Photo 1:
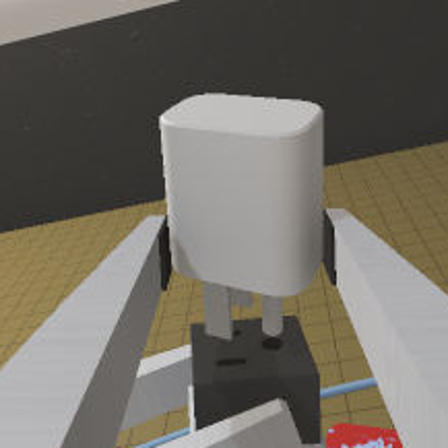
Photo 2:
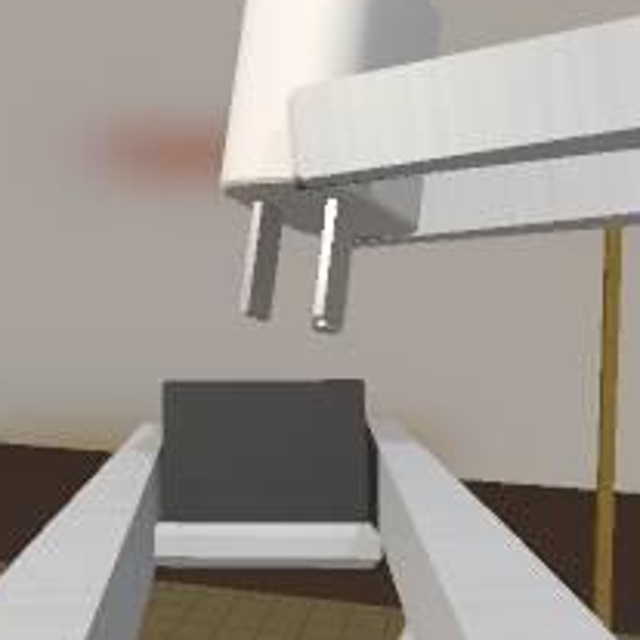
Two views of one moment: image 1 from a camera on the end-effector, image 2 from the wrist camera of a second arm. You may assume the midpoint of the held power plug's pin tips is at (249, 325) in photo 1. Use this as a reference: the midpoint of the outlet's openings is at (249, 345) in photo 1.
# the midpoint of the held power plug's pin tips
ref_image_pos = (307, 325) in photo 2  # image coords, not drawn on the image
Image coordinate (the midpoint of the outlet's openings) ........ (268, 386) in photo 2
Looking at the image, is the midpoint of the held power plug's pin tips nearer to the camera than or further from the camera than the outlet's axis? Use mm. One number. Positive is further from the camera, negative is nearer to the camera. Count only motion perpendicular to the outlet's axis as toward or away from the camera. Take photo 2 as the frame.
0

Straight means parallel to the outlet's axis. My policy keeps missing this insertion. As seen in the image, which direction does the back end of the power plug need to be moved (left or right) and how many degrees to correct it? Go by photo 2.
Left, 8 degrees

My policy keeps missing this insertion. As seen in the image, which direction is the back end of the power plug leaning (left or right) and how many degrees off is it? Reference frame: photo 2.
Right, 8 degrees

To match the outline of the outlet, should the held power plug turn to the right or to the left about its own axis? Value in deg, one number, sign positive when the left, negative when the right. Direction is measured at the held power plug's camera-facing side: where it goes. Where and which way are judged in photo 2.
-29
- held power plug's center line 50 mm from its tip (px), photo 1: (241, 129)
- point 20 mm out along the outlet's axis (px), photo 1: (245, 271)
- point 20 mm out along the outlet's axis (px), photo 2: (267, 255)
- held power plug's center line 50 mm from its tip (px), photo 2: (346, 15)
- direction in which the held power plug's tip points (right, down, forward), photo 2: [-0.14, 0.98, -0.15]
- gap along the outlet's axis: 9 mm
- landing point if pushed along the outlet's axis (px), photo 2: (308, 386)
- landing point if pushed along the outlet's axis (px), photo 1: (251, 359)
